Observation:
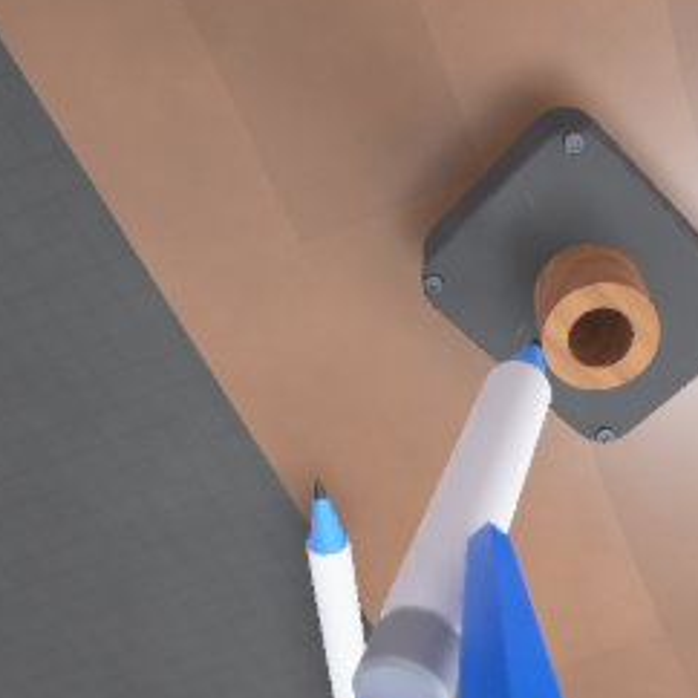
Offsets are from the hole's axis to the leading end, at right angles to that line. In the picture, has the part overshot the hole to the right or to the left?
It has overshot to the left.
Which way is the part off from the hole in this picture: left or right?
left
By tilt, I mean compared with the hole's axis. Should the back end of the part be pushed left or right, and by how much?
Right, 14°
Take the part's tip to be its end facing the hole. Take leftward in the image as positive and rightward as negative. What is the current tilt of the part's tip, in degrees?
-14°
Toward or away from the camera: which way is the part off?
Toward the camera
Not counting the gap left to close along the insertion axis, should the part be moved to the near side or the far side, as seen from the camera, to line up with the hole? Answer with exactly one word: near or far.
far
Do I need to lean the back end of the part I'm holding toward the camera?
No.
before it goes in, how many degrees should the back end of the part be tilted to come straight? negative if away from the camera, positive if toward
-4°
